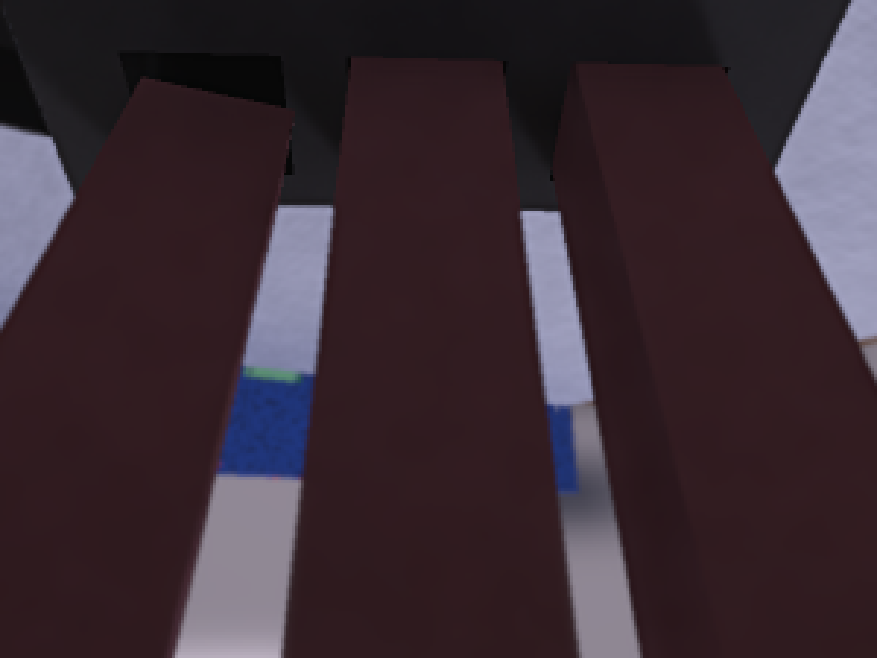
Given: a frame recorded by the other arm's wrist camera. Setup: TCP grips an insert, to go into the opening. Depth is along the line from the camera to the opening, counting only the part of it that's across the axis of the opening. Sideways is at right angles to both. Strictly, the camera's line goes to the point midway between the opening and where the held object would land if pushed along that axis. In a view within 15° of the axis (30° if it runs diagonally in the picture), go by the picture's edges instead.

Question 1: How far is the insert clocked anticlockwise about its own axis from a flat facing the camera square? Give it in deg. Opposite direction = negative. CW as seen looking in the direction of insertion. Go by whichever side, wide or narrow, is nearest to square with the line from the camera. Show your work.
Across its leading end, its midline runs from (139, 139) to (284, 169)
Square to the camera, that would run from (141, 129) to (281, 179)
So it's rolled about 10° anticlockwise
Final answer: 10

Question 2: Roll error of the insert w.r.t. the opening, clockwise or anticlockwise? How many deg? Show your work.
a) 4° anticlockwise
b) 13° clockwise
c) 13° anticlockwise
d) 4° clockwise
Across its leading end, its midline runs from (139, 139) to (284, 169)
Matched to the opening, that would run from (140, 153) to (285, 156)
So it's rolled about 13° clockwise
Final answer: b

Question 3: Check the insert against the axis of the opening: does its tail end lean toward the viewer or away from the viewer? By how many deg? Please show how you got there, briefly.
If it were straight, the insert would be seen about 42° from end-on
It's seen about 37° from end-on
Its tail end leans 42 - 37 = 5° toward the viewer, so its leading end points away from the viewer
Final answer: Toward, 5°

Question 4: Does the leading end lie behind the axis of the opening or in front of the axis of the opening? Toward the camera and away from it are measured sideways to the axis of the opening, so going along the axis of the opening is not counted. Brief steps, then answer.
Leading end at (213, 154), opening at (212, 117)
Gap along the axis ≈ 2.7 mm
Pushed straight in, it lands at (218, 136)
Its miss has a component of 15.8 px away from the viewer
Scale that way ≈ 8.19 px/mm
Offset = 15.8 / 8.19 = 1.9 mm
Final answer: Behind

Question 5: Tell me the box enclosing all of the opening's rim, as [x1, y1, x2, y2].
[117, 50, 294, 175]

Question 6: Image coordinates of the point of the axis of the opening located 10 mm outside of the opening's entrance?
(188, 191)

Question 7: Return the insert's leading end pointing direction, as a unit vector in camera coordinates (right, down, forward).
[-0.01, -0.62, 0.78]

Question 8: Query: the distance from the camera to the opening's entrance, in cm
7.5 cm

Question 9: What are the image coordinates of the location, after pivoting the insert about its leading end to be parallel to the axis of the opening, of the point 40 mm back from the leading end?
(71, 628)

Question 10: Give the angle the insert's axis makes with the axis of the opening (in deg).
5°
